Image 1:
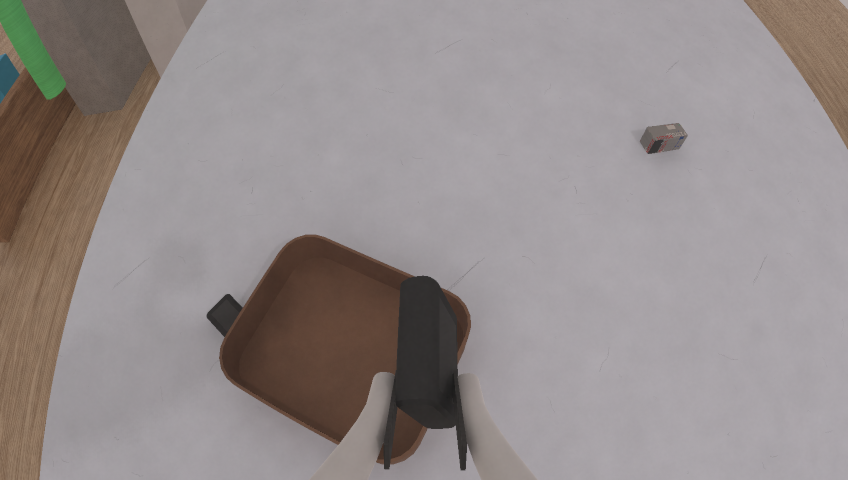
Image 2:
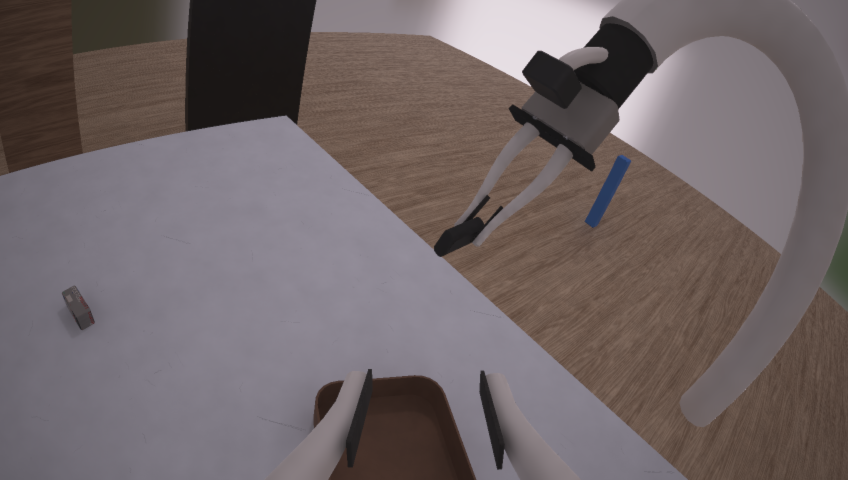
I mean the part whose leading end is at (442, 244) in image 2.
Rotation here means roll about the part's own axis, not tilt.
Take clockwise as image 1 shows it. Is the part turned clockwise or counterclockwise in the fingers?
counterclockwise
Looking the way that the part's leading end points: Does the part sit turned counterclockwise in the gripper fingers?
yes
